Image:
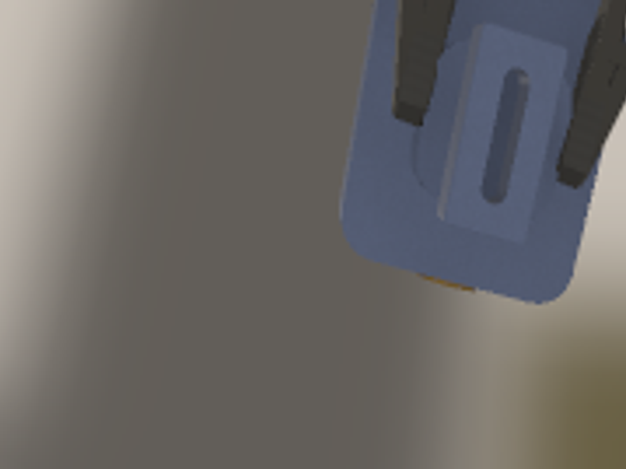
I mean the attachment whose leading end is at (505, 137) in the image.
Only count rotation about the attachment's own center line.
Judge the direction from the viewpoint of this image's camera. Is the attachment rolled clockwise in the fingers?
no
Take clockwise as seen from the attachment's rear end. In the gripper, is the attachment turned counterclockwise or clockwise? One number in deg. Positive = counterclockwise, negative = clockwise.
-5
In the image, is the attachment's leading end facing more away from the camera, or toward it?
toward
